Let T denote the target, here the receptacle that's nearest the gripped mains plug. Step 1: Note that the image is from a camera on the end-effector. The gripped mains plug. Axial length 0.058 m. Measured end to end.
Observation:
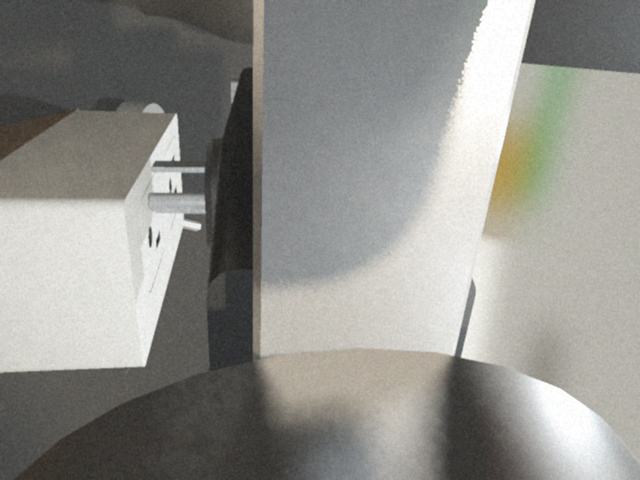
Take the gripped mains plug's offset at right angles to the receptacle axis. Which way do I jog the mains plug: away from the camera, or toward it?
away

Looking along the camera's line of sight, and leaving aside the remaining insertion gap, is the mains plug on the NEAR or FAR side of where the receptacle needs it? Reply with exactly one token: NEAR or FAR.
NEAR

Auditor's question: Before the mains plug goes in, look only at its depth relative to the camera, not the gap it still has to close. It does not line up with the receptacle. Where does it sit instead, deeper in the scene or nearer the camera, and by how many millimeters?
Nearer the camera, 9 mm

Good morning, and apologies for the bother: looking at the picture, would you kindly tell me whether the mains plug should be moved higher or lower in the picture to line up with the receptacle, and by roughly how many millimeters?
Lower, by 10 mm

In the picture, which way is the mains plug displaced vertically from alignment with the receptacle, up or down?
Up

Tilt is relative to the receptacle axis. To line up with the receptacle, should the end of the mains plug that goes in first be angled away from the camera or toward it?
away

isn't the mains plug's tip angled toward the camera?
yes
